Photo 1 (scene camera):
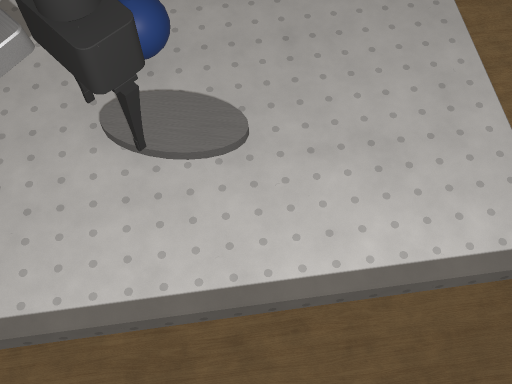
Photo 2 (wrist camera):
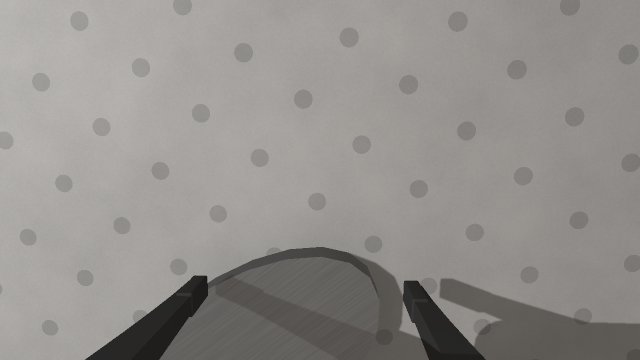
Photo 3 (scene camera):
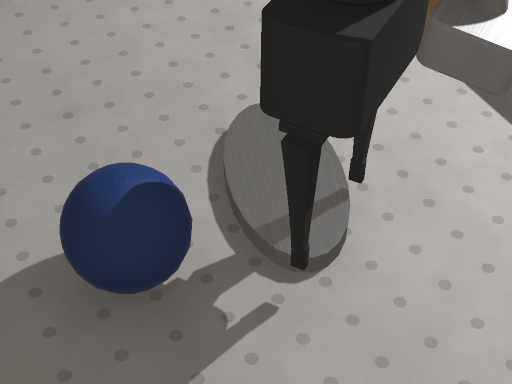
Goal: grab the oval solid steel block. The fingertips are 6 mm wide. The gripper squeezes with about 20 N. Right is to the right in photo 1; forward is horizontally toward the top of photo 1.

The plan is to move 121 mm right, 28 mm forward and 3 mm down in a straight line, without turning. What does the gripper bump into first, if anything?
Nothing
